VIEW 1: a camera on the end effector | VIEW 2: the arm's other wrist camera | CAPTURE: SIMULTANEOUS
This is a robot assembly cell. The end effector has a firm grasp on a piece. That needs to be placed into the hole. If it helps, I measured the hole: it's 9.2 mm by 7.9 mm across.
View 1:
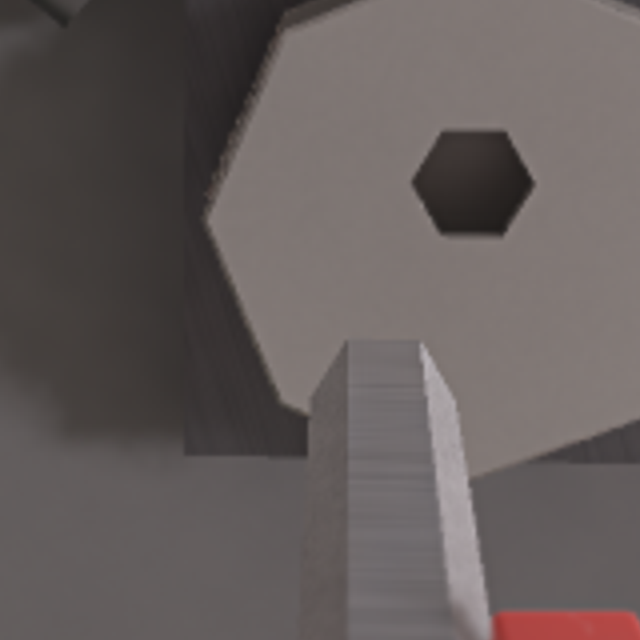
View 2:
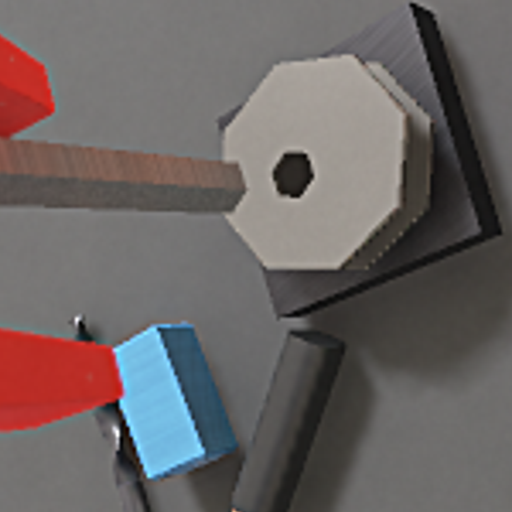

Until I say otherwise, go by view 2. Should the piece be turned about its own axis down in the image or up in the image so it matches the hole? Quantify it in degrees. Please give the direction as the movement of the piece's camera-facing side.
0 degrees
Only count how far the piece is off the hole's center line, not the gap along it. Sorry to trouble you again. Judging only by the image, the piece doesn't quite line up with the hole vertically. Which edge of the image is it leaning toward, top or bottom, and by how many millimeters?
Bottom, 3.3 mm
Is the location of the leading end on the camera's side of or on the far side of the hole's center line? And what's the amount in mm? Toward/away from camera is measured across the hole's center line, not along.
Camera's side, 9.5 mm
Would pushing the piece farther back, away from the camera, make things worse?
No
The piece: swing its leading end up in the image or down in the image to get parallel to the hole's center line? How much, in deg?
Down, 1 degree
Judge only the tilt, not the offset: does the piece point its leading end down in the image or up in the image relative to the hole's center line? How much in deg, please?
Up, 1 degree
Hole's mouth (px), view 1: [472, 184]
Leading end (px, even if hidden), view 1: [382, 397]
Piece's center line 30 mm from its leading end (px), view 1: [391, 563]
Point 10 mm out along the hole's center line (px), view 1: [482, 210]
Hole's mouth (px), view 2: [292, 174]
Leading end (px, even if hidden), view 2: [225, 187]
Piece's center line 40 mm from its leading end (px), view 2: [49, 174]
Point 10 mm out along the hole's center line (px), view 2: [264, 171]
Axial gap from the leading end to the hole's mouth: 35.8 mm
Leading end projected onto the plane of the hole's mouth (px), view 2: [335, 198]
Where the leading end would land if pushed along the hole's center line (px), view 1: [365, 270]
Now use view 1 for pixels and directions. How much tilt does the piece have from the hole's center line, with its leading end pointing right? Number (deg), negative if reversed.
1
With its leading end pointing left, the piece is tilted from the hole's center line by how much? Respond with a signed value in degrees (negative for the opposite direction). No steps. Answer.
-1
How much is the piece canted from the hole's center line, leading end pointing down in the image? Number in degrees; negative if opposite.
0
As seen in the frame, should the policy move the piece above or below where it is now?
Above
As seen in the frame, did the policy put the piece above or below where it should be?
Below
